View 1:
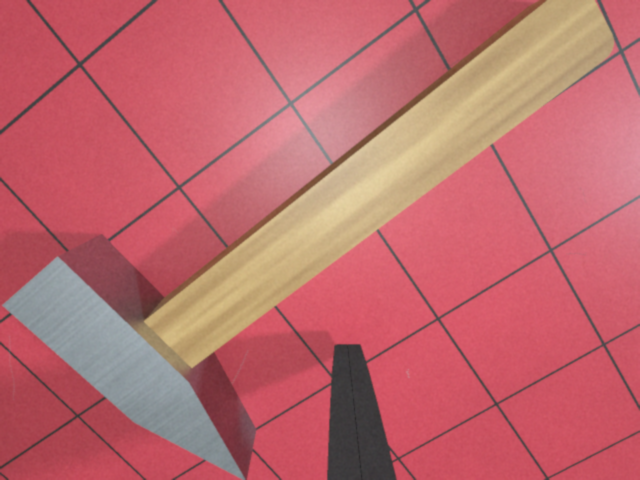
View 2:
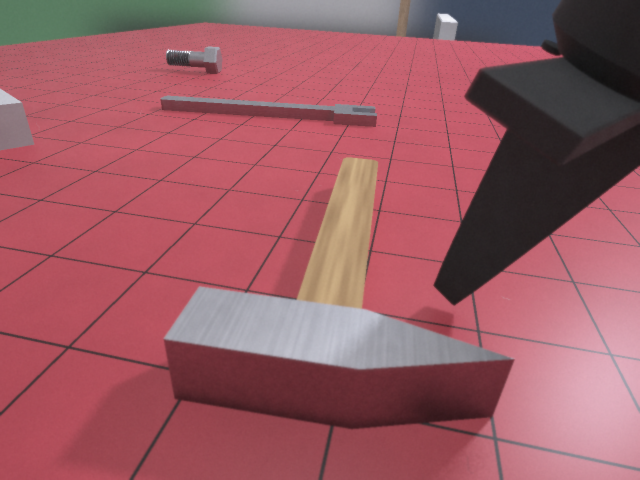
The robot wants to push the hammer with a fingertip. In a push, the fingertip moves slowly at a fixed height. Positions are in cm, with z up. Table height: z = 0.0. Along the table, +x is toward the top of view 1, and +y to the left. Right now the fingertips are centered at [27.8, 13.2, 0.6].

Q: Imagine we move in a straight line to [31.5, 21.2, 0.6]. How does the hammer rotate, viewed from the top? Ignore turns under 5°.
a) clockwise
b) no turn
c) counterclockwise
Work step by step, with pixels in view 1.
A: The push goes from [346, 351] to [95, 248].
In view 1, it goes mostly left.
The center of mass is at [161, 334]. Projected to the push's height, it's at [167, 326].
The push's line passes above the center of mass.
Pushing left, above the center of mass, turns it counterclockwise.
Answer: c
